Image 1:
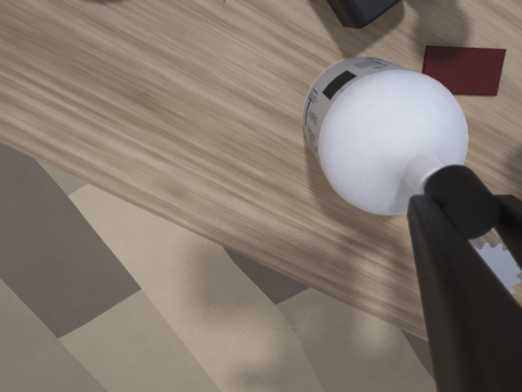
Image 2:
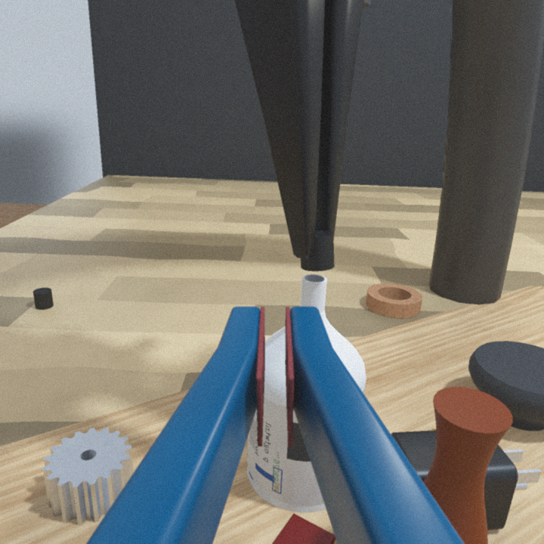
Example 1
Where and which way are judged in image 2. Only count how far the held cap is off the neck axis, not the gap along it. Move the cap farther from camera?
Yes

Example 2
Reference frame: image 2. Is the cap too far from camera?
No

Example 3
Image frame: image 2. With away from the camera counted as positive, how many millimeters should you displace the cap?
1 mm

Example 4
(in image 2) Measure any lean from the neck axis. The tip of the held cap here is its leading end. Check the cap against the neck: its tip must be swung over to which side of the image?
Left

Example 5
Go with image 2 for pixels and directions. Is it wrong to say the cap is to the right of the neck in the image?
No

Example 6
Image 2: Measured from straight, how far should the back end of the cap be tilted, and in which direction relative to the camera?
5°, toward the camera
